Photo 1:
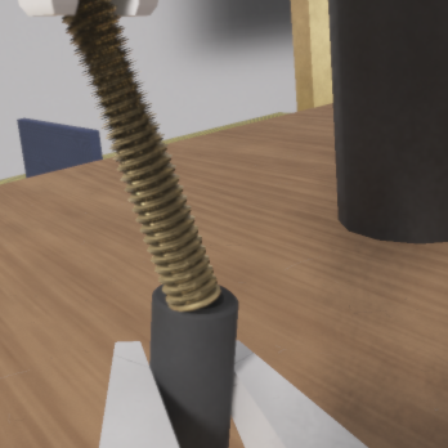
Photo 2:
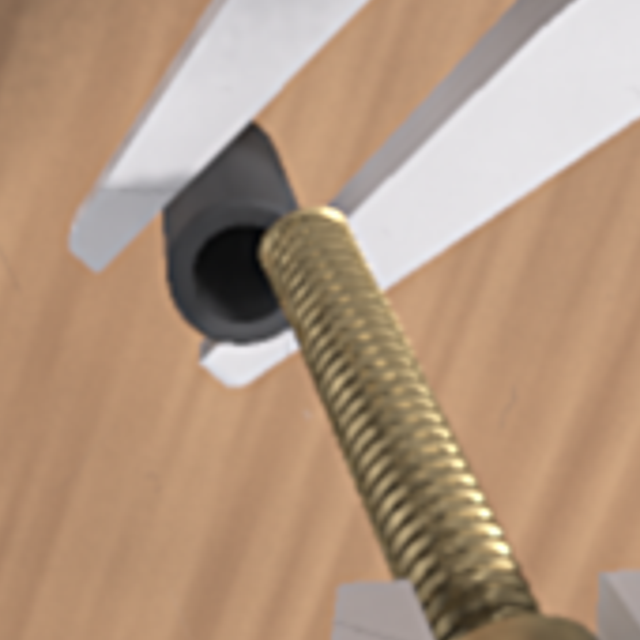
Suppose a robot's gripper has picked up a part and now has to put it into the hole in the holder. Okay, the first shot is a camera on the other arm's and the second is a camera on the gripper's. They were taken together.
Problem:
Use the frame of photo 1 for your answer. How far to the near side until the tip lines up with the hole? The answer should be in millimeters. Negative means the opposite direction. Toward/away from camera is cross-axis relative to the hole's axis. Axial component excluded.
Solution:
-4.5

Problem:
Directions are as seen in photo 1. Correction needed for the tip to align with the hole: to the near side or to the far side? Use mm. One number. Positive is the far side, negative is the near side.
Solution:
4.5

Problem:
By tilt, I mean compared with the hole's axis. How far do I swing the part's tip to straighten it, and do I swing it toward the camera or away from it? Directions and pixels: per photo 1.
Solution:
2°, away from the camera
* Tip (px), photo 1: (194, 299)
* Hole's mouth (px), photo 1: (194, 295)
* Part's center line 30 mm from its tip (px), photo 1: (96, 32)
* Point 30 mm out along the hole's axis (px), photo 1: (208, 27)
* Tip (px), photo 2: (306, 243)
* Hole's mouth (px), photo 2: (243, 274)
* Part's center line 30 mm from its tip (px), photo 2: (470, 606)
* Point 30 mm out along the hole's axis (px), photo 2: (287, 462)
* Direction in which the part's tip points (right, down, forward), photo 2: [-0.22, -0.51, 0.83]
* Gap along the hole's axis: 1.7 mm
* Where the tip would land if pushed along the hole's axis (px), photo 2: (303, 236)
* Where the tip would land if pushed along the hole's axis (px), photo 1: (194, 313)

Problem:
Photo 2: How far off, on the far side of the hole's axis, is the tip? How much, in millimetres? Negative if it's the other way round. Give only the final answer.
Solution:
-1.2

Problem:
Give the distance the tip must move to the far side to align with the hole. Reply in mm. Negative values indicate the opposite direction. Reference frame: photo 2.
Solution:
1.2
